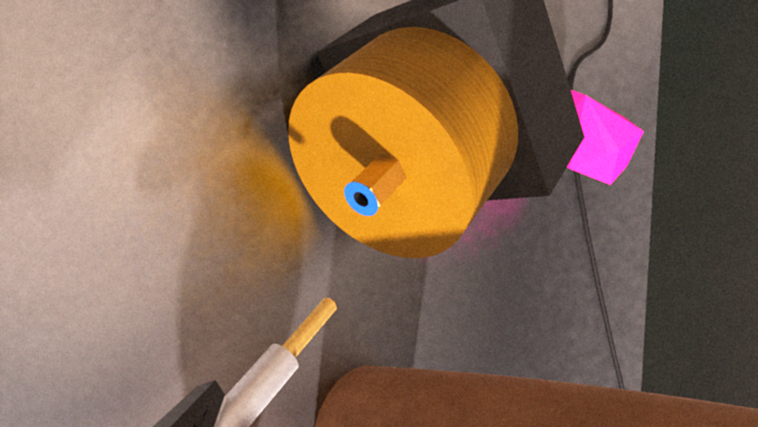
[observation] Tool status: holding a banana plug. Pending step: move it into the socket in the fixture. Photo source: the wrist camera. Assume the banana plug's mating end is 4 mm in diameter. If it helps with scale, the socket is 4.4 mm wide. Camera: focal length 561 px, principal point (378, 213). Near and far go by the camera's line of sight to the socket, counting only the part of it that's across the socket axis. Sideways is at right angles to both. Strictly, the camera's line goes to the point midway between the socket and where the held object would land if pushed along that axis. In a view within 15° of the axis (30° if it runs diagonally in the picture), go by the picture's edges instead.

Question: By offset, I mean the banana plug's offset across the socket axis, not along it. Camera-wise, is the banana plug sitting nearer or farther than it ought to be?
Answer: farther
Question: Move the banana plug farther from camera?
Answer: No
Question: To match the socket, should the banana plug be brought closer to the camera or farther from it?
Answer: Closer
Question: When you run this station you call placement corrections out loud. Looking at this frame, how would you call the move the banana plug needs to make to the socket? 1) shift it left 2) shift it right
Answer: 1
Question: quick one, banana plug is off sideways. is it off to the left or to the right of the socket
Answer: to the right
